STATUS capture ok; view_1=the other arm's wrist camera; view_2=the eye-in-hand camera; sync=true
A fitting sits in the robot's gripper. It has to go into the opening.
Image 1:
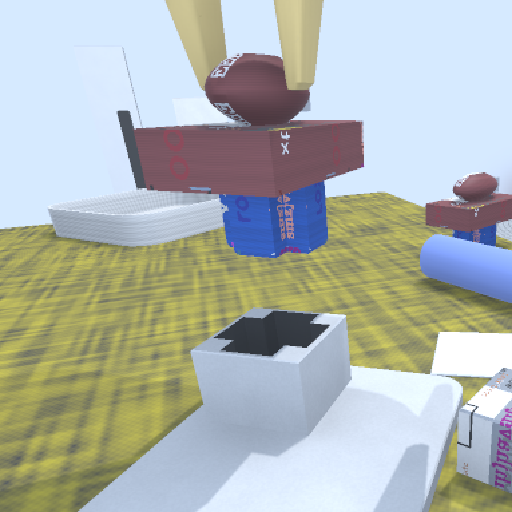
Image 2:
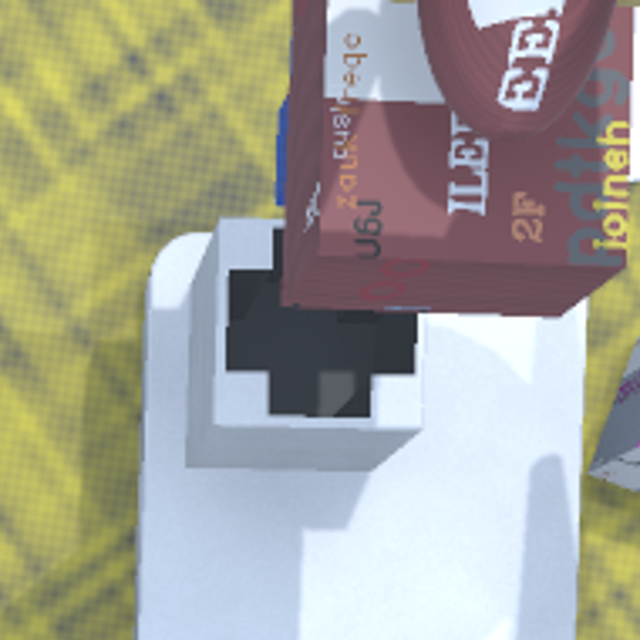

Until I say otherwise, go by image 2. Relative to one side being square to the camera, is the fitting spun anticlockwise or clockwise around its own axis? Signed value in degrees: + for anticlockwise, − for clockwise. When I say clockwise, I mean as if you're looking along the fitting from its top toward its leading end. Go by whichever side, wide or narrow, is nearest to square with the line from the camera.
33.2

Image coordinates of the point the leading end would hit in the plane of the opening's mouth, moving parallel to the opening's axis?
(317, 245)

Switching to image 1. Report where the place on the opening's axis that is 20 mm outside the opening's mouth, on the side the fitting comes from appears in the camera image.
(262, 266)

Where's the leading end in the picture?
(278, 245)

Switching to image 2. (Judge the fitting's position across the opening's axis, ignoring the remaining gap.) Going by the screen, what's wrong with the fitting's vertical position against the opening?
It's high

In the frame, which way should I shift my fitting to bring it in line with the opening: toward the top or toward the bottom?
bottom

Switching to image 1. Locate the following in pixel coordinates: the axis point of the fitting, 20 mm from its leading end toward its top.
(270, 174)

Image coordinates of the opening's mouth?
(272, 331)

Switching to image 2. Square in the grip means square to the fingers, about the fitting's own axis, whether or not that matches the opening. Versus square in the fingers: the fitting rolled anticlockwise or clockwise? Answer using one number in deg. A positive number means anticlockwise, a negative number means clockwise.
0.0

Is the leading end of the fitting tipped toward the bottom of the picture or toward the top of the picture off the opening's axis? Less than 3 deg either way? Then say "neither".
neither

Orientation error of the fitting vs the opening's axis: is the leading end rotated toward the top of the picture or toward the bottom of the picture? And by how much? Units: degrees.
0.1 deg up

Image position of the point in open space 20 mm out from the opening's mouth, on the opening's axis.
(365, 264)

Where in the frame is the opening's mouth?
(321, 322)

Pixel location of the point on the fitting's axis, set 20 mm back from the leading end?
(430, 77)

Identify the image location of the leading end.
(367, 166)

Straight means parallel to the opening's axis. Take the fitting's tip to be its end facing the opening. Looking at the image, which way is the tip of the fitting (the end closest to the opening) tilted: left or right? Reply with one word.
left

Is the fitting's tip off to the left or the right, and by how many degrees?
The left, 2.1°

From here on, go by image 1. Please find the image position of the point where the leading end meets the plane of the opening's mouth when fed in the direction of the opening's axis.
(288, 315)
